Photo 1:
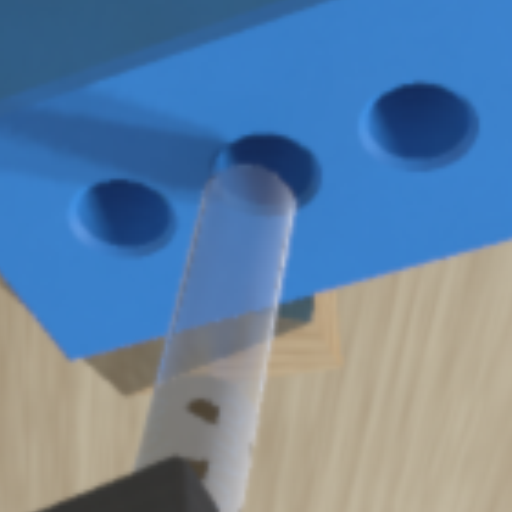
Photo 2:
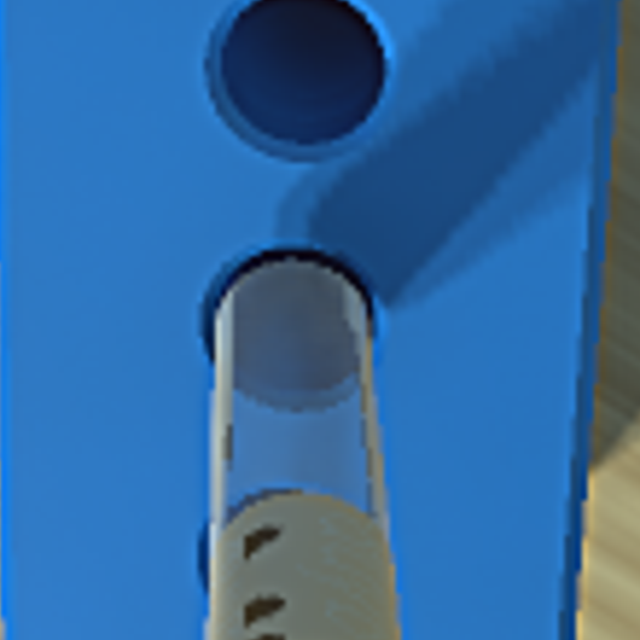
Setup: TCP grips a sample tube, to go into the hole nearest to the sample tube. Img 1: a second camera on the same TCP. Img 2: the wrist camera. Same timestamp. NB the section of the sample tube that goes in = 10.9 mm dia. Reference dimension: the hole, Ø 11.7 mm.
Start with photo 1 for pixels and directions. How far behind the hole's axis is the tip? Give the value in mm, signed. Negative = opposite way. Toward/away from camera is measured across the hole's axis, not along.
0.6
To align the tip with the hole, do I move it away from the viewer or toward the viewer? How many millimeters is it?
0.6 mm toward
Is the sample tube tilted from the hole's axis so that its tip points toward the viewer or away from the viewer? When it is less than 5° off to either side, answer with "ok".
Away
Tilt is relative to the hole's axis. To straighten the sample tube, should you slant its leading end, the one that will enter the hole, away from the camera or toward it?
toward
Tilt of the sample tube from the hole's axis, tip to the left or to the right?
Right
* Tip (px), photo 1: [249, 199]
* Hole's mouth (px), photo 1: [264, 175]
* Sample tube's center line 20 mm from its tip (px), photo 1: [226, 306]
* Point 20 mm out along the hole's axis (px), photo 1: [255, 297]
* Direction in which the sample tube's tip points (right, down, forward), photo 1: [0.18, -0.60, 0.78]
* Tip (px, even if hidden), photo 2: [292, 325]
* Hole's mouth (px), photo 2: [294, 326]
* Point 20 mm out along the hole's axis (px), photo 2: [257, 447]
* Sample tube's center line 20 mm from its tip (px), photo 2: [297, 449]
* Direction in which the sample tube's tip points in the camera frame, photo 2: [0.00, -0.34, 0.94]
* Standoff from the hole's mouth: 3.7 mm
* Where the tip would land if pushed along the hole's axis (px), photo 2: [298, 305]
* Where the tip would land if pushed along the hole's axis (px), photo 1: [251, 177]
